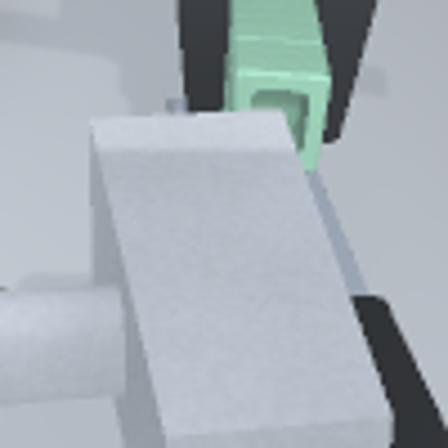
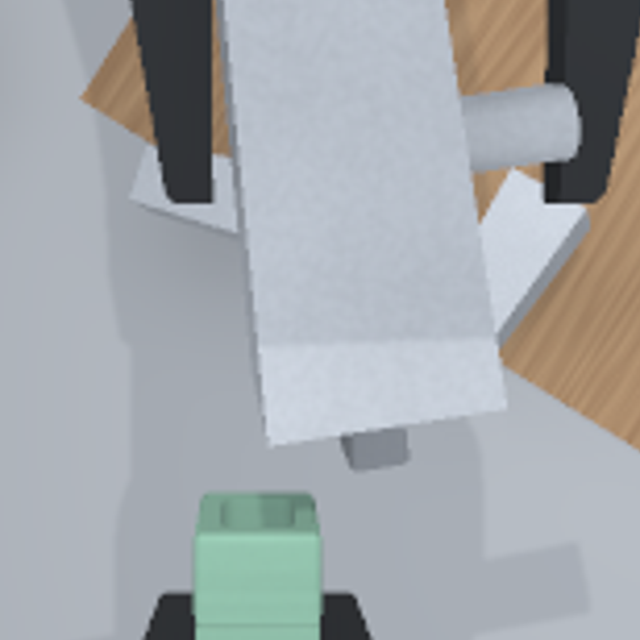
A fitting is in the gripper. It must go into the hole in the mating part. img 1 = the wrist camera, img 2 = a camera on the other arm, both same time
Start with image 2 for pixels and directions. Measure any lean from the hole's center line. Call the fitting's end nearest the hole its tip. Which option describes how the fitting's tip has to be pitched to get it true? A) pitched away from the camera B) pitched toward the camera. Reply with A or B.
B
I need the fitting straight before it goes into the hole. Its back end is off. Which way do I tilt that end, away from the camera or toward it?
Away from the camera.
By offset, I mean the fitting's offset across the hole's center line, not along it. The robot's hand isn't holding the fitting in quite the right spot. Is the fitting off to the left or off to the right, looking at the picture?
It's off to the right.
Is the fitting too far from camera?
Yes
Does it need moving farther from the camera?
No.
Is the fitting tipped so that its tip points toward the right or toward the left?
Its tip points toward the right.
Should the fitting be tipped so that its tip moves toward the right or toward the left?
Its tip should move toward the left.
